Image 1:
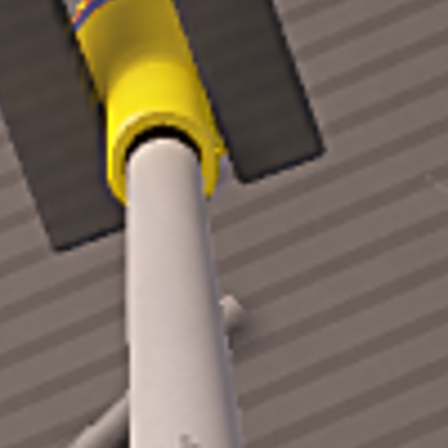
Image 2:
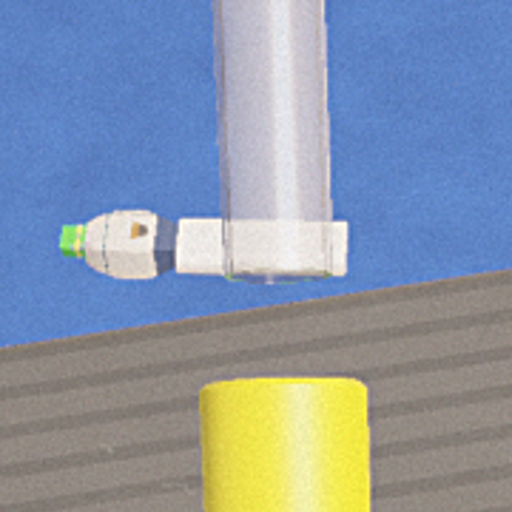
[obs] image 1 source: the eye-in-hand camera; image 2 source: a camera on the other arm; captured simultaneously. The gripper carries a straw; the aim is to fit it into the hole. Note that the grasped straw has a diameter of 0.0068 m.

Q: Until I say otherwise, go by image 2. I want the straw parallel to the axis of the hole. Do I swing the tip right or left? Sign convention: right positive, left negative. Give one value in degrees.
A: 0
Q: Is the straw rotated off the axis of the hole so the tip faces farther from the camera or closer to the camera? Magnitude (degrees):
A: 0°
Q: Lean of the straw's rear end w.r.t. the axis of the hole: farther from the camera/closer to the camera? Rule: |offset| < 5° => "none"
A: none
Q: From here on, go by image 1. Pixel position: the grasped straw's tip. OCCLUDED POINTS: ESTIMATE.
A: (164, 176)
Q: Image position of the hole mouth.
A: (163, 164)
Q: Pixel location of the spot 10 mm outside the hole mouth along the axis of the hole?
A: (165, 183)
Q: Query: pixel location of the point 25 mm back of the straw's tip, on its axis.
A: (168, 228)
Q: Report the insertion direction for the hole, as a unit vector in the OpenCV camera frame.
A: [-0.08, -0.36, 0.93]
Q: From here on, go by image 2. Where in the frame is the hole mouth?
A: (282, 384)
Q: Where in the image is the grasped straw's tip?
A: (278, 275)
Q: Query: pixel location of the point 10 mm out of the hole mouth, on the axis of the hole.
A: (276, 218)
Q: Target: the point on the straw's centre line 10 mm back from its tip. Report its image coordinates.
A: (272, 106)
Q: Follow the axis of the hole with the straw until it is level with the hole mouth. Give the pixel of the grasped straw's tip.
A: (282, 384)
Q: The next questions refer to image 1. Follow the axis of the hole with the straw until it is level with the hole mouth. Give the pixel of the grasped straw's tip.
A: (163, 164)
